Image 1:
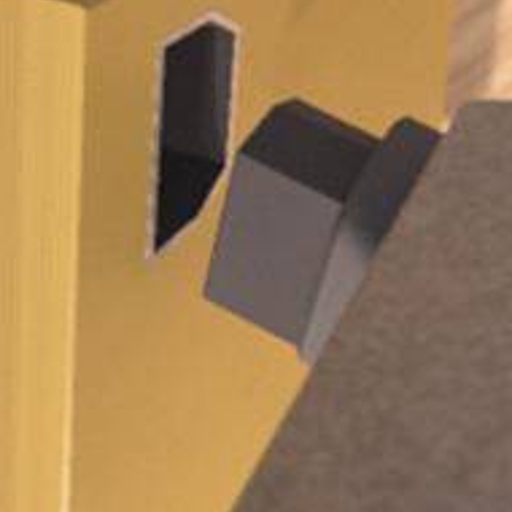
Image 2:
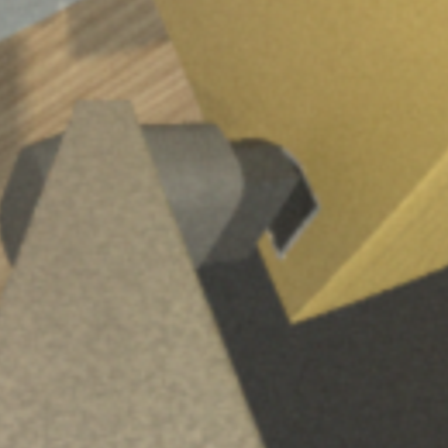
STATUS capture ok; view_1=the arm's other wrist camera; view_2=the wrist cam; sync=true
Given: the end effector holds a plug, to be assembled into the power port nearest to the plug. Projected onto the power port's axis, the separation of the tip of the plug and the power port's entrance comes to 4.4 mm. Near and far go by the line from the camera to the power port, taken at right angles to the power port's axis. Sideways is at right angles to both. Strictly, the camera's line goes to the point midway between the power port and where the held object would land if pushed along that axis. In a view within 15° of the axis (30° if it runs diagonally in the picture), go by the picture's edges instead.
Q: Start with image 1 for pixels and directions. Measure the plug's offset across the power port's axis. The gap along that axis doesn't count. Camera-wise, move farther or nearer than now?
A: Nearer

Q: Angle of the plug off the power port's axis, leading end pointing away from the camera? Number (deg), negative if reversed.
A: -11.5

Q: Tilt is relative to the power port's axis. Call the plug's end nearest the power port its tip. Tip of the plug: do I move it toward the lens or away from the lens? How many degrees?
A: Away from the lens, 11.5°

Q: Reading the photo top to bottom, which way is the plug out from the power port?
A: Toward the bottom

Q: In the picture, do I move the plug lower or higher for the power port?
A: Move it higher in the picture.

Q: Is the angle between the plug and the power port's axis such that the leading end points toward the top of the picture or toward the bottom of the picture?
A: up

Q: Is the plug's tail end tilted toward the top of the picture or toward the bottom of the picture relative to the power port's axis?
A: down

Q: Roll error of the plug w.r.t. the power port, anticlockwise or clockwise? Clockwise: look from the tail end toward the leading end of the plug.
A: anticlockwise

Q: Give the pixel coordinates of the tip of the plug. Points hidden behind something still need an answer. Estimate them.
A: (249, 184)

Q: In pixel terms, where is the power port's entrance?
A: (196, 125)

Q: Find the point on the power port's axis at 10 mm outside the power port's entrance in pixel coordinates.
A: (318, 160)

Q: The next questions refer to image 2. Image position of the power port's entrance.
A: (283, 200)

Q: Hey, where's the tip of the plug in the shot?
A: (259, 192)

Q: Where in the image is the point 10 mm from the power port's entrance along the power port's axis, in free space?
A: (212, 220)

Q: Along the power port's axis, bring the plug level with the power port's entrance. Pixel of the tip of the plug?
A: (290, 183)

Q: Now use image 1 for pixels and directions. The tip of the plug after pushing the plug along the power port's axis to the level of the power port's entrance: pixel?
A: (197, 169)
